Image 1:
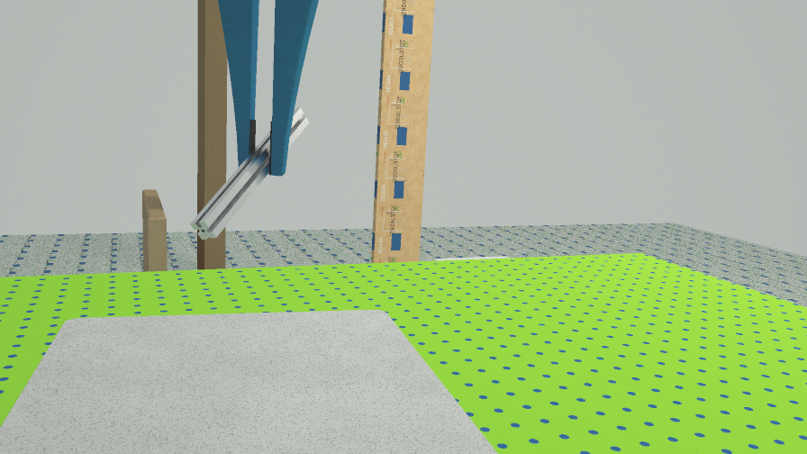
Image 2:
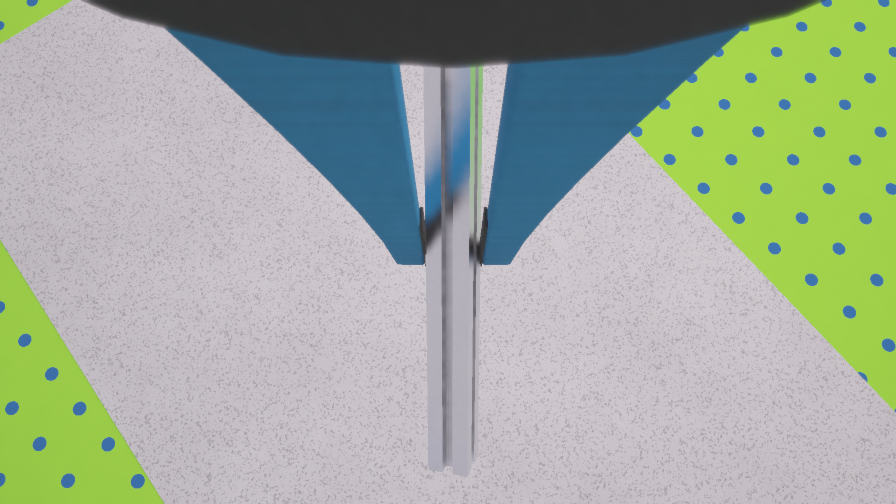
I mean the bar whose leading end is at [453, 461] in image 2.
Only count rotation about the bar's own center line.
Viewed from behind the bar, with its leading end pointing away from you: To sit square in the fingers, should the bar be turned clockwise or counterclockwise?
counterclockwise
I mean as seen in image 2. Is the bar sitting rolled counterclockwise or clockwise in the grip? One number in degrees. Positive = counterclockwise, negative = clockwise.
-17
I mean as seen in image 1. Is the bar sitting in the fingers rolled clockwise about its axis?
no
